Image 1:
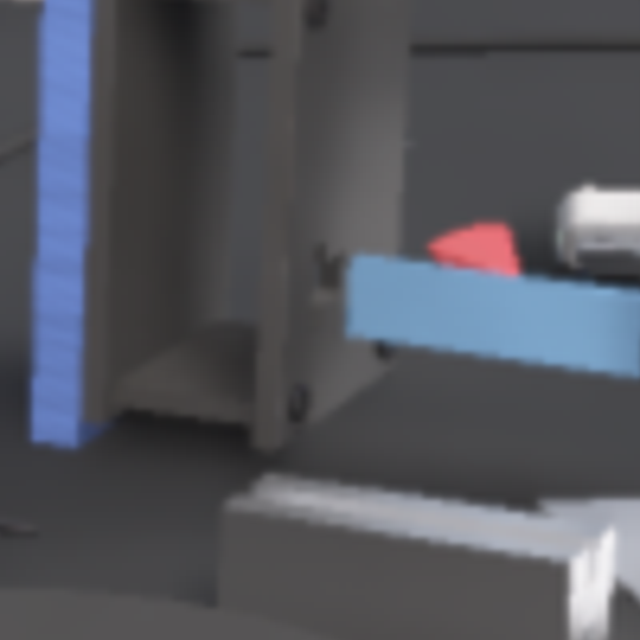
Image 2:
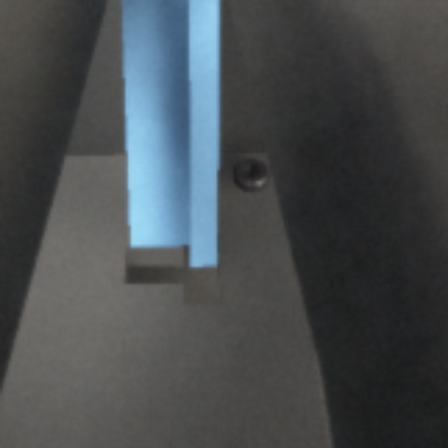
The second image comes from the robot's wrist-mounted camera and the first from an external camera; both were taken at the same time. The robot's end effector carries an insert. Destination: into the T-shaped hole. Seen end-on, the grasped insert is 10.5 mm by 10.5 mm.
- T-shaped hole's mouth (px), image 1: (327, 281)
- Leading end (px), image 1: (360, 288)
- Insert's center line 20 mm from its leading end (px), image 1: (501, 307)
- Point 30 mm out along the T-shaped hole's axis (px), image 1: (538, 310)
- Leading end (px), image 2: (173, 233)
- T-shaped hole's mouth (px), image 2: (172, 263)
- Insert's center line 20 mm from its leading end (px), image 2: (171, 103)
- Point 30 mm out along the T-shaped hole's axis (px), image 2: (168, 68)
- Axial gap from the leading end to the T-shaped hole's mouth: 4.8 mm
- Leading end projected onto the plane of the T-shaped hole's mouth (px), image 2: (174, 262)
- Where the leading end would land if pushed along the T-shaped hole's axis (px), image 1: (327, 283)
